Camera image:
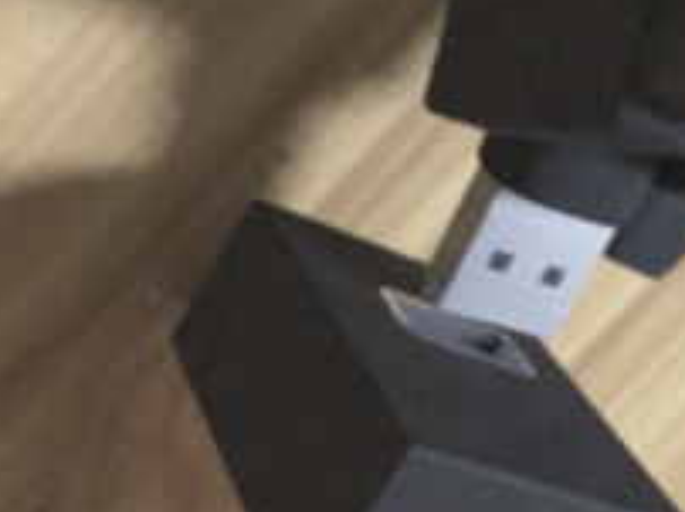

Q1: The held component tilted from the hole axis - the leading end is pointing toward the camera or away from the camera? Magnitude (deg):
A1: 4 deg away

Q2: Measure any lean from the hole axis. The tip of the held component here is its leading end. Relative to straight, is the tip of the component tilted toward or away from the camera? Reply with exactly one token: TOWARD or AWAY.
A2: AWAY

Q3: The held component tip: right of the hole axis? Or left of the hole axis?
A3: right

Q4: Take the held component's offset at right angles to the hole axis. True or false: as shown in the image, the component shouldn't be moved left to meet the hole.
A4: False

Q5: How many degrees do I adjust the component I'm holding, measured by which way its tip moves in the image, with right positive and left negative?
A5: -5°

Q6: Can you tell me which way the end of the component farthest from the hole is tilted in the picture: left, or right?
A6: Left

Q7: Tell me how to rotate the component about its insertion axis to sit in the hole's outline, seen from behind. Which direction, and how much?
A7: Counterclockwise, 4 degrees

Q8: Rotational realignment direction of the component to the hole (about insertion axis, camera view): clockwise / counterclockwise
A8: counterclockwise

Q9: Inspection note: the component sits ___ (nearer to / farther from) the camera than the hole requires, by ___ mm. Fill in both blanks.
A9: Farther from, 1.7 mm

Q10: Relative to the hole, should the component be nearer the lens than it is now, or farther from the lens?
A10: Nearer
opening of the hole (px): [458, 332]
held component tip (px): [486, 312]
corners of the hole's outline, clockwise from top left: [389, 294], [501, 335], [527, 369], [412, 328]
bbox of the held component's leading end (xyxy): [417, 281, 554, 342]
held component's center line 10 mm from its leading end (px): [539, 211]
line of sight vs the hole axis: 72 deg
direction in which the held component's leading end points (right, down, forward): [-0.41, 0.88, 0.26]
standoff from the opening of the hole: 0.0023 m
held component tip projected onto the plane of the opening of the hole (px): [471, 333]
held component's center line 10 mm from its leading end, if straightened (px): [549, 215]
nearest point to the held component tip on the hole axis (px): [473, 310]
